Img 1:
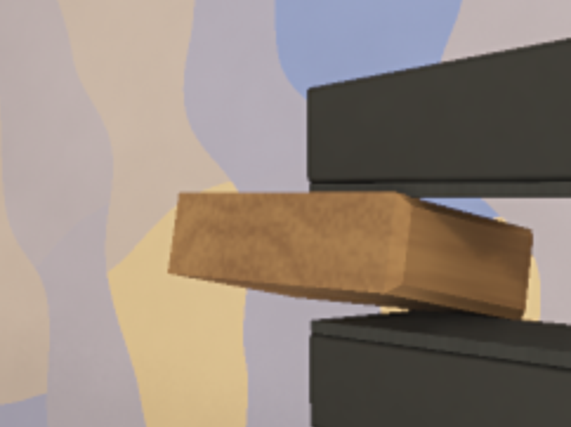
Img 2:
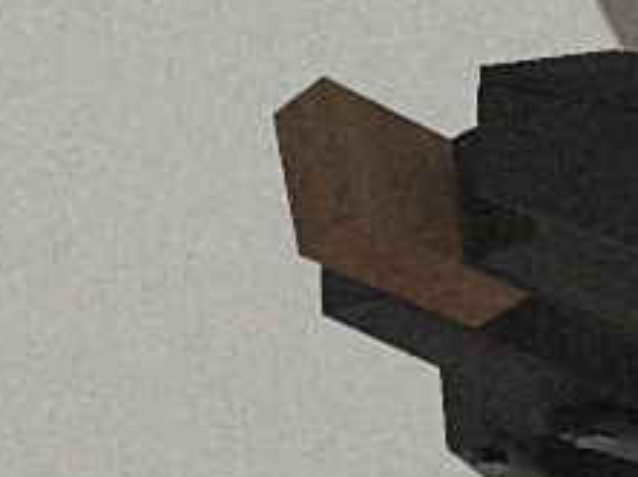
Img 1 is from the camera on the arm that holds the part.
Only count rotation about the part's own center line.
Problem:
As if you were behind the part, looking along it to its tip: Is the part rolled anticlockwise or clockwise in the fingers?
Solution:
clockwise
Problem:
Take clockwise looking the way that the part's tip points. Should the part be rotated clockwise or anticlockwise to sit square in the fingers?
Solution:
anticlockwise
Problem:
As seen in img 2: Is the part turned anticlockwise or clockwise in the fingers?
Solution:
anticlockwise
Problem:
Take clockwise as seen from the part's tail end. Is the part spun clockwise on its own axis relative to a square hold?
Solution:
yes
